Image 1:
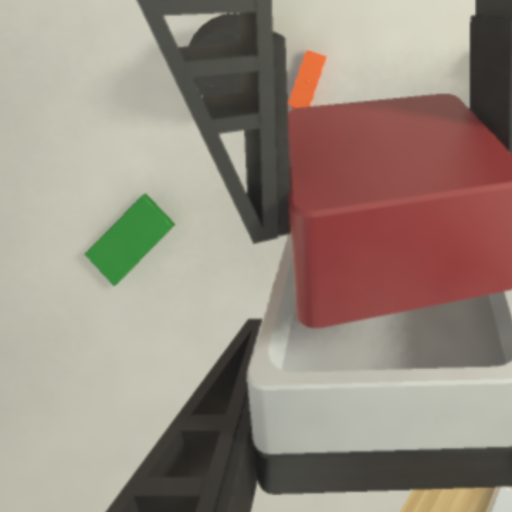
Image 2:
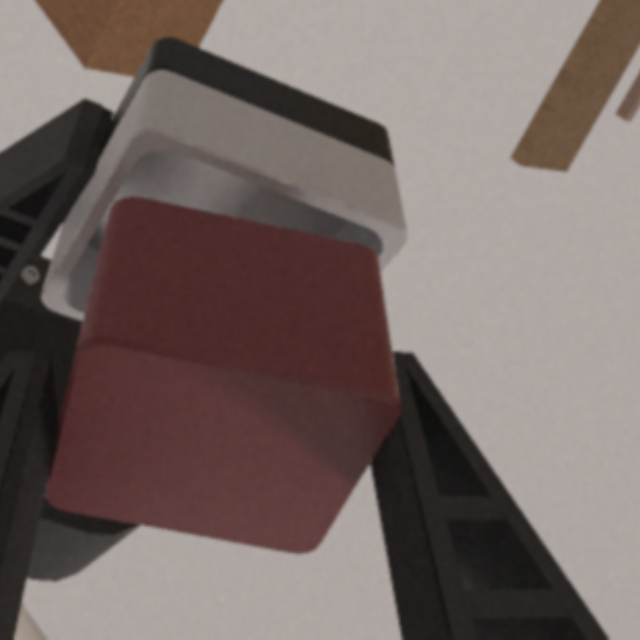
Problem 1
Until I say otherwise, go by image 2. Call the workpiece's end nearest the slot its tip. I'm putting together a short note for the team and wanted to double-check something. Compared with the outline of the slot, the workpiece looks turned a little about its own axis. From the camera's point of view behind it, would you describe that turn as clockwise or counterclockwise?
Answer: Counterclockwise
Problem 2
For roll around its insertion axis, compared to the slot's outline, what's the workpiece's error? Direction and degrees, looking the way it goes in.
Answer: Counterclockwise 12°
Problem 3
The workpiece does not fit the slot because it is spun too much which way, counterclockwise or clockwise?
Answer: counterclockwise
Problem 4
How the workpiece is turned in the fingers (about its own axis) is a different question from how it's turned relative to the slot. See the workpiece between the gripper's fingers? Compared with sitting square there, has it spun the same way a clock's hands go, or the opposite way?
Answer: It has spun the same way as a clock's hands, by 13°.
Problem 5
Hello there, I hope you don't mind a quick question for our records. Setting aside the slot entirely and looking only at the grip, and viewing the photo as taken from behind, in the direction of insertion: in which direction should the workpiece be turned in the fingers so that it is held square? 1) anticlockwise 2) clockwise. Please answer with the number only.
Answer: 1
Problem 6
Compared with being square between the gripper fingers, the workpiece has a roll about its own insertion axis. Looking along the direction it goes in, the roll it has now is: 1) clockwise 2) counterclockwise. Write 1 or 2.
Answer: 1
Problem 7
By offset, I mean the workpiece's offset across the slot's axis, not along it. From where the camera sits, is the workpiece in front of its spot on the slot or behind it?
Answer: in front
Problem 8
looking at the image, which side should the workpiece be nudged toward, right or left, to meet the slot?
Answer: left
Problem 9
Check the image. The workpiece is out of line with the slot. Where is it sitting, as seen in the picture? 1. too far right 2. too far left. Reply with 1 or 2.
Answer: 1
